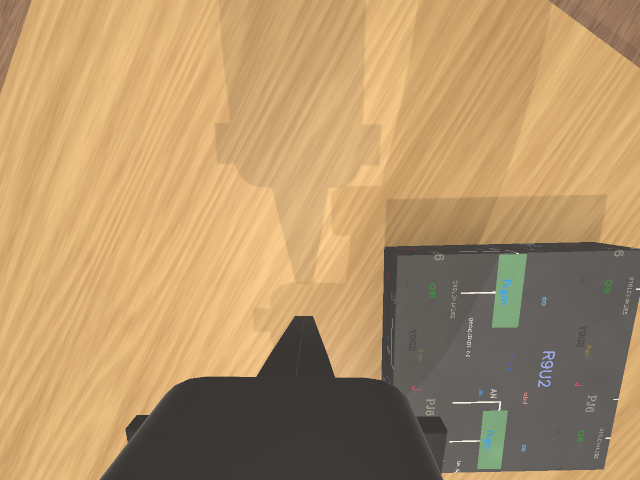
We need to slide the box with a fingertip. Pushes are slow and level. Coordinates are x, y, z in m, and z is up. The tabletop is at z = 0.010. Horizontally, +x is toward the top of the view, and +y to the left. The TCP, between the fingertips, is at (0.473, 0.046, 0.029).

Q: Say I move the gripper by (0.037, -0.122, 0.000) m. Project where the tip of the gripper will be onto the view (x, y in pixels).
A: (484, 267)

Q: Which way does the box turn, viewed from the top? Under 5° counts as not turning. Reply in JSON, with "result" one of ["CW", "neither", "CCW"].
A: {"result": "CW"}
